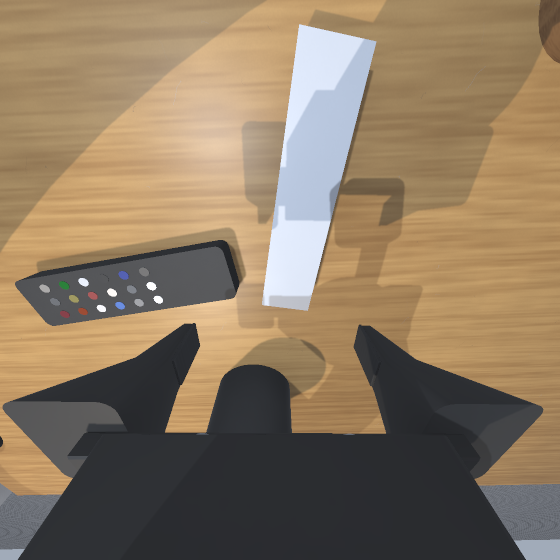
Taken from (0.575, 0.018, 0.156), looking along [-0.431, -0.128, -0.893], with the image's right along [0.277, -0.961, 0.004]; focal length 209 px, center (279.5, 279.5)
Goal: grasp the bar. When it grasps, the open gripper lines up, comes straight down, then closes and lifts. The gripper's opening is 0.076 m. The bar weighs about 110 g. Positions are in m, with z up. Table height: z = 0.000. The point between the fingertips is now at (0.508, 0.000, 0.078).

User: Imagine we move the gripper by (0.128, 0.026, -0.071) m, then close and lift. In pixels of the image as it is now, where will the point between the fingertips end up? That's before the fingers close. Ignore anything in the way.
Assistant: (296, 40)

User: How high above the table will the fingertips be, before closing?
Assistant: 0.007 m

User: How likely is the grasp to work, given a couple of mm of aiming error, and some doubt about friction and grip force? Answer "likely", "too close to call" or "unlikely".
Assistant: likely
